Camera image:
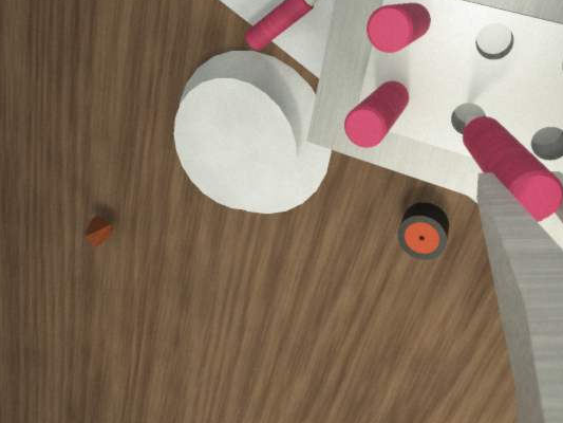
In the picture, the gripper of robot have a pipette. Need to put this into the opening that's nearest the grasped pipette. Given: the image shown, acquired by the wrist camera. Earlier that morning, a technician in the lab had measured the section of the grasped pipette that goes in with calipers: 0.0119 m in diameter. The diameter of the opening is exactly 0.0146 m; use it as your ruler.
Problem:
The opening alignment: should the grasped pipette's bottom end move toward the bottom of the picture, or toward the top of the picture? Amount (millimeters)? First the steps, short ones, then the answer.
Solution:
Leading end at [467, 118], opening at [468, 119]
Gap along the axis ≈ 6.8 mm
Pushed straight in, it lands at [468, 114]
Its miss has a component of 5.1 px toward the top of the picture
Scale that way ≈ 2.28 px/mm
Offset = 5.1 / 2.28 = 2.2 mm
Answer: Down, 2.2 mm

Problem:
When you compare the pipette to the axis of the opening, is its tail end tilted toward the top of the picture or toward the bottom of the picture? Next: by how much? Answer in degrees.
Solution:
Down, 2°

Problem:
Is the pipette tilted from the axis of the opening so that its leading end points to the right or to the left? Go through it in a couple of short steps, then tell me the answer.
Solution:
Leading end at [467, 118]
50 mm back along its center line: [510, 167]
If it were straight, that would be at [461, 160]
The difference has a component of 49.7 px to the right
At about 3.47 px/mm, that's 49.7 / 3.47 = 14.3 mm
Its tail end leans asin(14.3 / 50) = 17° that way, so its leading end points to the left
Answer: Left

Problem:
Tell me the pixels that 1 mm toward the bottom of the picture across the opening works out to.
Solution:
2.3

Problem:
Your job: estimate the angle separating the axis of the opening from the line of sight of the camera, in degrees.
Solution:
15°

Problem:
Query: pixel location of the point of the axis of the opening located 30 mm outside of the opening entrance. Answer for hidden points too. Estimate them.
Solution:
[465, 141]

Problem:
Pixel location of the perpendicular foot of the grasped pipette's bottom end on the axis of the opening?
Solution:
[467, 123]
